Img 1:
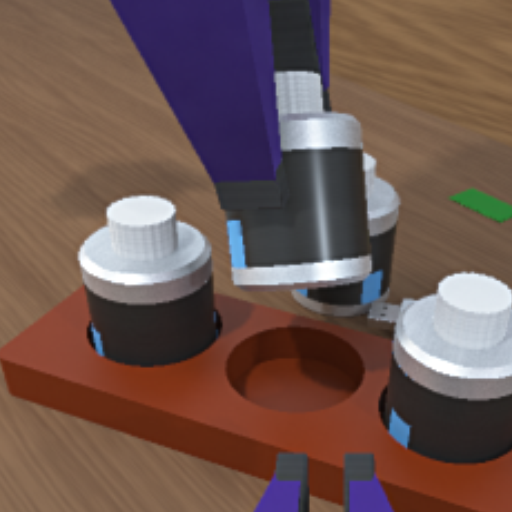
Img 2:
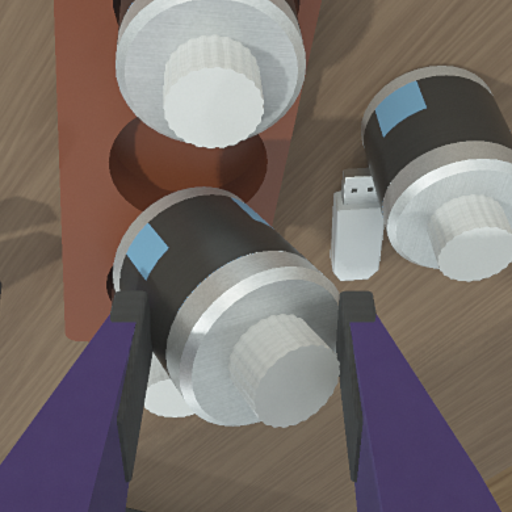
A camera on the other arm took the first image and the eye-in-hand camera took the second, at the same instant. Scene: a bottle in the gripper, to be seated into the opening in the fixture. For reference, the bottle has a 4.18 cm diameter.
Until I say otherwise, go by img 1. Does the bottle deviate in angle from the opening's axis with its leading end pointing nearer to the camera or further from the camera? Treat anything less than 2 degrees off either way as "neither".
Nearer
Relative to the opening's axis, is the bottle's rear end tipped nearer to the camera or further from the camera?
Further
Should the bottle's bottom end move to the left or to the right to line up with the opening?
Left
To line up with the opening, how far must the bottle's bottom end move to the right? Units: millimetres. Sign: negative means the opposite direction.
-1.8
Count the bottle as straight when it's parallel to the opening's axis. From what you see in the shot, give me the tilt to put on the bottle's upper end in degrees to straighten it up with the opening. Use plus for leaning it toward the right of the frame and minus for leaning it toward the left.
7.1°
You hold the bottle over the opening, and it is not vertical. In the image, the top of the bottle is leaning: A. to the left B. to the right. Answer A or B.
A
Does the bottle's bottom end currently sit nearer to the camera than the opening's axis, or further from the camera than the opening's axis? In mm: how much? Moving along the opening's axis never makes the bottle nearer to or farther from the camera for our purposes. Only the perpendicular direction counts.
Nearer, 1.9 mm
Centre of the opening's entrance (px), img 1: (295, 366)
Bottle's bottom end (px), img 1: (303, 283)
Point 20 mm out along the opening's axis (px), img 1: (296, 316)
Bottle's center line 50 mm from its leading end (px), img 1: (286, 109)
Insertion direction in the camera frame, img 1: [-0.06, 0.78, 0.63]
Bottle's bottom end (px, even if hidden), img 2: (186, 255)
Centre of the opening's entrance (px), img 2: (189, 166)
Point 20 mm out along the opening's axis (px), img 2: (190, 213)
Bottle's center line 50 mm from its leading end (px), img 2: (278, 364)
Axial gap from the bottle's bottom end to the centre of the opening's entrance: 33.5 mm
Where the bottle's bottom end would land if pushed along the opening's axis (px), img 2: (184, 172)
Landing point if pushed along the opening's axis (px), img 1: (301, 370)
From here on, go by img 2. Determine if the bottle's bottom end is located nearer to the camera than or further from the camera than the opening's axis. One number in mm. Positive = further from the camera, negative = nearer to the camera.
2.3
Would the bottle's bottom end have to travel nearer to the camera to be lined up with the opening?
Yes
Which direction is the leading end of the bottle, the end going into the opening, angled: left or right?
left
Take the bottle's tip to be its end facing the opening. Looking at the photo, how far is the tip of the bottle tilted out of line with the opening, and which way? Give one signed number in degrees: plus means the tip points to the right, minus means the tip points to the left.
-23.0°
